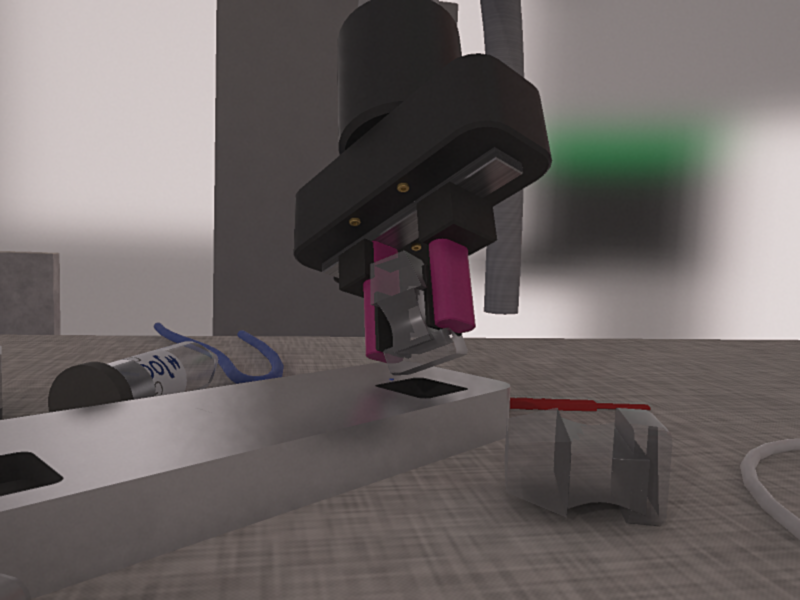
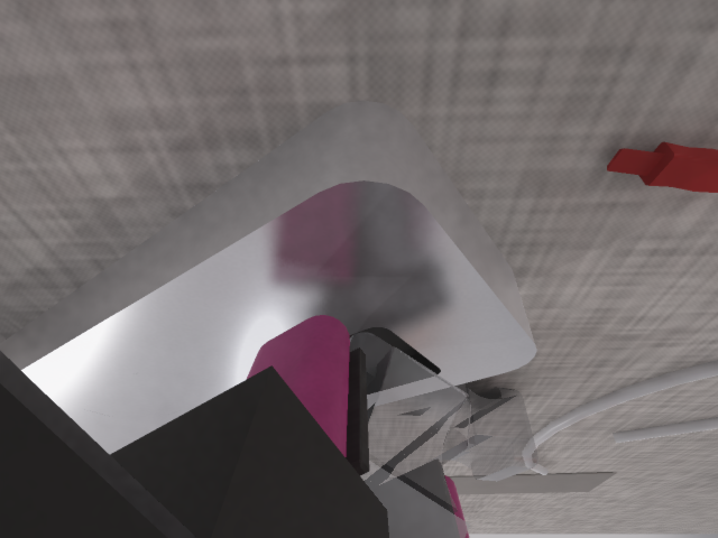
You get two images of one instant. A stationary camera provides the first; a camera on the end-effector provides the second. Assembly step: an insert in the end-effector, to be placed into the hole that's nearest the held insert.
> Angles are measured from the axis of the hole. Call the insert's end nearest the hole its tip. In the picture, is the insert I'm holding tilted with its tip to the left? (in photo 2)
No
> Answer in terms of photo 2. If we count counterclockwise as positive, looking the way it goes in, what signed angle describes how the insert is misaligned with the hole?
28°
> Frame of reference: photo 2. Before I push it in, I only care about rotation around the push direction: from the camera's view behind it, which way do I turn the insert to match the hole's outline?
Clockwise
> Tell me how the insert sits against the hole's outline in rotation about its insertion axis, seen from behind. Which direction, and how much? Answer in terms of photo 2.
Counterclockwise, 28 degrees
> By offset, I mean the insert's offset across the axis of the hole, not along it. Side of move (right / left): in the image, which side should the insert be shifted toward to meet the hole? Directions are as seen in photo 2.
Left
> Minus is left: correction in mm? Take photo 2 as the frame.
-5 mm
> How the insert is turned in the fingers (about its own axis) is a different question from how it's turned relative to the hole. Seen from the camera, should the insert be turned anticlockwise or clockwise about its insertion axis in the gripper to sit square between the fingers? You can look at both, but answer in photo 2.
Clockwise
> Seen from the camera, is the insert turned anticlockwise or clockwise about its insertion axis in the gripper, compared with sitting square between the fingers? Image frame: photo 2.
Anticlockwise
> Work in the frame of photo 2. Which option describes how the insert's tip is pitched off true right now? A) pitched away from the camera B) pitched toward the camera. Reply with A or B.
A
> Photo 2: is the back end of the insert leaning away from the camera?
no
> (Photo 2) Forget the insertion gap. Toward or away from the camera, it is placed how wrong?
Too much toward the camera
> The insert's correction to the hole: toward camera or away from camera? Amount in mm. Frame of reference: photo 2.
Away from camera, 3 mm.
